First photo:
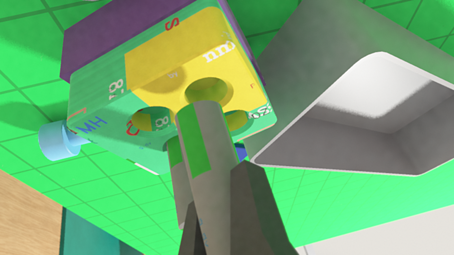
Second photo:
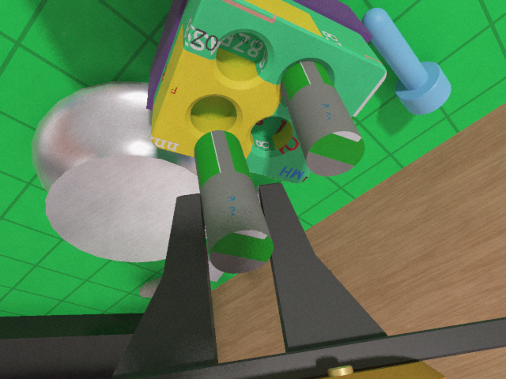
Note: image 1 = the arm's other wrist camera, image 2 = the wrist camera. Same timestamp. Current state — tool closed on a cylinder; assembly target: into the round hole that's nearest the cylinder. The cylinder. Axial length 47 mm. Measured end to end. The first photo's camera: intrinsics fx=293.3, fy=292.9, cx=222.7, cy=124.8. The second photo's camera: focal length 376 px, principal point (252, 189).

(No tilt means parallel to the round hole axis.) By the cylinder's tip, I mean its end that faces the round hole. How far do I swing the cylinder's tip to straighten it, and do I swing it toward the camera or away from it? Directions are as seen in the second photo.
6.5°, toward the camera
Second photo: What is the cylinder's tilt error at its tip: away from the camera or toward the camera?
The tip is off by 6.5° away from the camera.
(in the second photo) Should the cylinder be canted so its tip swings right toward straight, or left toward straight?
Right
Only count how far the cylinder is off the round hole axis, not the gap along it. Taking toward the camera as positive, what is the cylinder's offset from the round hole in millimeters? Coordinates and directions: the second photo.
-6 mm
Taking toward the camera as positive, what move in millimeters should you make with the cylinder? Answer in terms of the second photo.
6 mm
